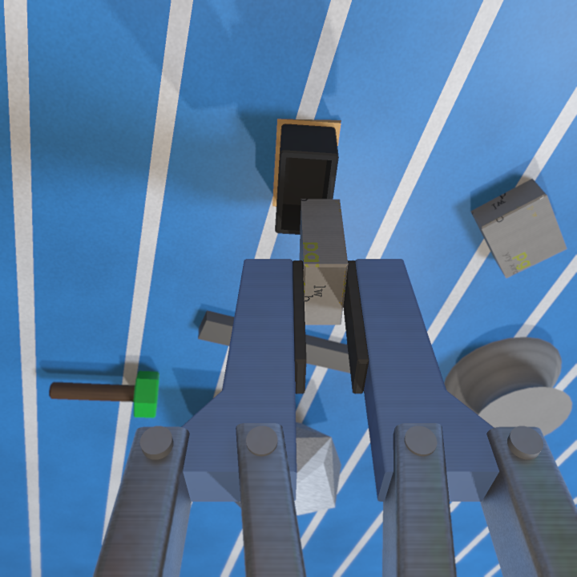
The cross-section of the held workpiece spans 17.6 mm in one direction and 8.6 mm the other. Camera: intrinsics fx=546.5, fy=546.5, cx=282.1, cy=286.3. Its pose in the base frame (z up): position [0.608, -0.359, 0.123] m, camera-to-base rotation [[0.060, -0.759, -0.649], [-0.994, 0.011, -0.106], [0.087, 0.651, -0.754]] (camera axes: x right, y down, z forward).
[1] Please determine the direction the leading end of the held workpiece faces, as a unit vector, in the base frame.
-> [0.07, -0.08, -0.99]
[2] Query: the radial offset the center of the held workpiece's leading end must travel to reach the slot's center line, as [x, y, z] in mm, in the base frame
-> [6.1, 3.6, -0.4]
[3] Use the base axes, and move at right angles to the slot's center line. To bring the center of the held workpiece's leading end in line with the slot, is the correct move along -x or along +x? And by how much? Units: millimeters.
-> 6.1 mm +x
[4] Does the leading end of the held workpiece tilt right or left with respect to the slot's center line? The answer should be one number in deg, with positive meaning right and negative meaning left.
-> -1
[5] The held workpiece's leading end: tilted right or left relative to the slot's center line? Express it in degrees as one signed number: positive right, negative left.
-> -1
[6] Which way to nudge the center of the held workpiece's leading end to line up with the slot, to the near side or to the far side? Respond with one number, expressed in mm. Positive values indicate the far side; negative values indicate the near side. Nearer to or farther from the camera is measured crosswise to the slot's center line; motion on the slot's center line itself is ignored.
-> -6.5
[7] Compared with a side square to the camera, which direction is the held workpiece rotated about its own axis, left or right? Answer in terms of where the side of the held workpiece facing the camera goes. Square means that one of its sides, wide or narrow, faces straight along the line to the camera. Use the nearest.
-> Right
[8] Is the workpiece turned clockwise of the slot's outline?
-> No.
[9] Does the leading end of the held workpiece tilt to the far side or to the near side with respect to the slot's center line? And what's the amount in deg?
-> 4 deg to the near side
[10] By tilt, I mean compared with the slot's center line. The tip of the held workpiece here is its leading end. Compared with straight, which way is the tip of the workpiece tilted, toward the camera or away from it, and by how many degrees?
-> Toward the camera, 4°
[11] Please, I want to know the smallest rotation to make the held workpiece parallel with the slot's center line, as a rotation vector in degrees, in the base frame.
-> [-2, 4, 0]
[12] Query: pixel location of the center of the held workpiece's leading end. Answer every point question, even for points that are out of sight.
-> [318, 229]
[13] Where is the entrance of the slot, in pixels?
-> [305, 196]
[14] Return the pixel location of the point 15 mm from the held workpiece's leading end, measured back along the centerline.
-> [321, 273]
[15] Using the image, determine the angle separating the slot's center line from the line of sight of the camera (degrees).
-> 31
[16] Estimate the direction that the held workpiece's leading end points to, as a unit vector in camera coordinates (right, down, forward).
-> [0.00, -0.70, 0.71]
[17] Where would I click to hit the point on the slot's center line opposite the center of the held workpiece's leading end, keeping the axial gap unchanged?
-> [305, 205]
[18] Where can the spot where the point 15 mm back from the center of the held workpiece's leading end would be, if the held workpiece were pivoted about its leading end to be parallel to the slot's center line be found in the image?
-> [320, 269]
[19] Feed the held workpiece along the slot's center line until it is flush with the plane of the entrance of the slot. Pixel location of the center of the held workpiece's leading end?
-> [318, 219]
